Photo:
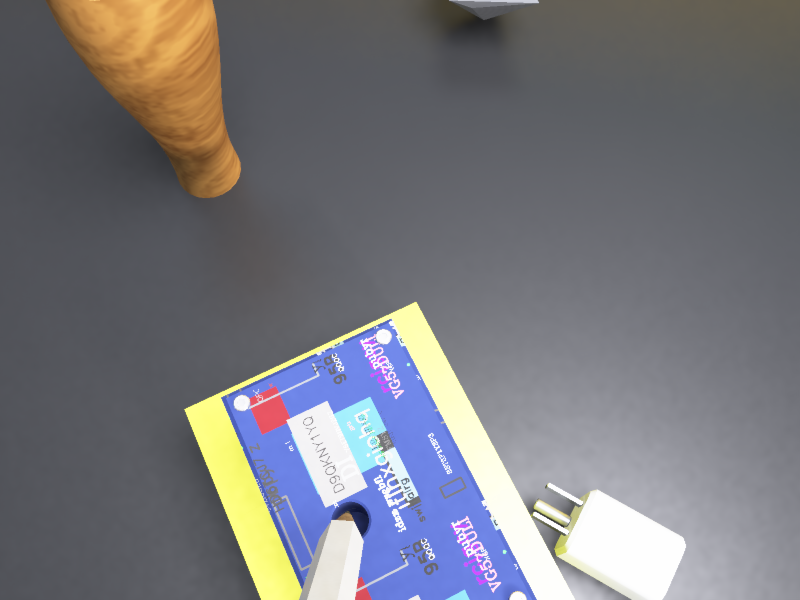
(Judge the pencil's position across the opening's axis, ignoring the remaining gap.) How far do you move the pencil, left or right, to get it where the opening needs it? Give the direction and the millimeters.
1.0 mm left

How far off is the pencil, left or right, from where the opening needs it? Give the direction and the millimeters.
1.0 mm right

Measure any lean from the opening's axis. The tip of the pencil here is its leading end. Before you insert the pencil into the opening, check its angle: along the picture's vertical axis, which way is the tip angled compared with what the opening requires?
Up

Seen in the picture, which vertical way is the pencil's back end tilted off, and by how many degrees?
Down, 21°
